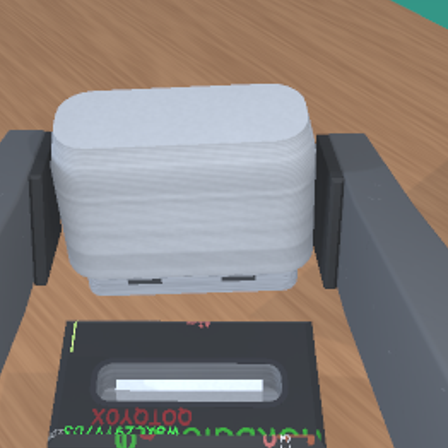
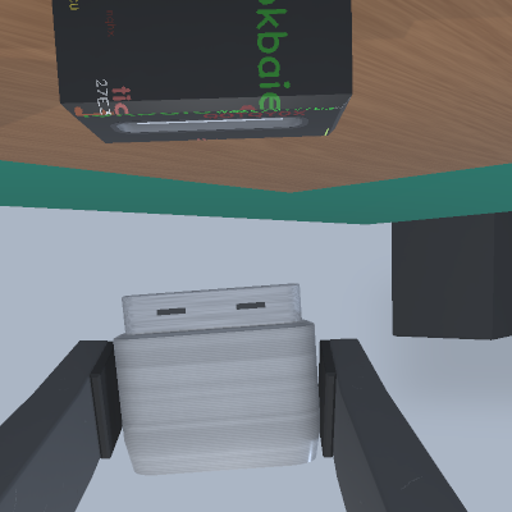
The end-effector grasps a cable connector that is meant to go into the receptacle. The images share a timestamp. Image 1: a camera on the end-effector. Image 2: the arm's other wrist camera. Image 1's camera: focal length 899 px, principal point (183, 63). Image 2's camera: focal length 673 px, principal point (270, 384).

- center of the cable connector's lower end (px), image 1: (192, 275)
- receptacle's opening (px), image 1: (188, 382)
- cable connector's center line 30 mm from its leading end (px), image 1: (180, 129)
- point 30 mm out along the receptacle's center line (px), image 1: (185, 267)
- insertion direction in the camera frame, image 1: [0.02, 0.81, 0.58]
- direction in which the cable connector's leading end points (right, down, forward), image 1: [0.06, 0.81, 0.58]
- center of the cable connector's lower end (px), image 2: (211, 289)
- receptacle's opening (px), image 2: (210, 125)
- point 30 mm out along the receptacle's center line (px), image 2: (218, 295)
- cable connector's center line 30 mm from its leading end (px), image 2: (224, 448)
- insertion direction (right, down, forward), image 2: [-0.04, -0.99, -0.16]
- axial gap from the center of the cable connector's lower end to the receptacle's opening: 28.9 mm
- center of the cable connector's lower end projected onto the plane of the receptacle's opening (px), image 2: (202, 124)
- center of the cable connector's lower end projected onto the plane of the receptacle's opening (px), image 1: (195, 386)
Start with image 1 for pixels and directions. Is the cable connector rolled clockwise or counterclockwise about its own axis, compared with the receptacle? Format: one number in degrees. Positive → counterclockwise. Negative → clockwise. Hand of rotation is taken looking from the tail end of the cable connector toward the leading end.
1
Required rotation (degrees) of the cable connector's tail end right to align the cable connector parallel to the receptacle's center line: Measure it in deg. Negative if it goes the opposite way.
2
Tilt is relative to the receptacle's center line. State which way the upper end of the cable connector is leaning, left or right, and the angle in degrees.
Left, 2 degrees
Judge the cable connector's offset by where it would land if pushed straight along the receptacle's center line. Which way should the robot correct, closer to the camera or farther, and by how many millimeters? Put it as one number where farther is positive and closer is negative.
+0.8 mm
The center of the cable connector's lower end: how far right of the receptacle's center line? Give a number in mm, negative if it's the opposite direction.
1.2
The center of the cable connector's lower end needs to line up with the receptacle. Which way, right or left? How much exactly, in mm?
left, 1.2 mm
